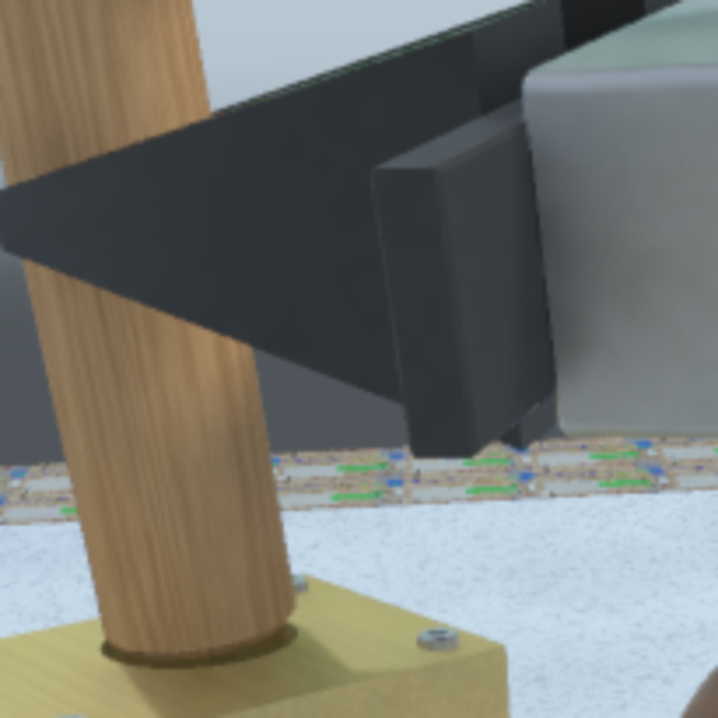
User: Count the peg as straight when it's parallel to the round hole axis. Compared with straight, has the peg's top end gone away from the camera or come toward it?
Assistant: Toward
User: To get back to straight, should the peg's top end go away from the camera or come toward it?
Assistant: Away
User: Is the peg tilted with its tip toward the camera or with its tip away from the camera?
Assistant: It's tilted 4° with its tip away from the camera.
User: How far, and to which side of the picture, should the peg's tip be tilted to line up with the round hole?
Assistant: 5° to the left
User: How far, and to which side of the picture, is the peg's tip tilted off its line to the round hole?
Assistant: 5° to the right
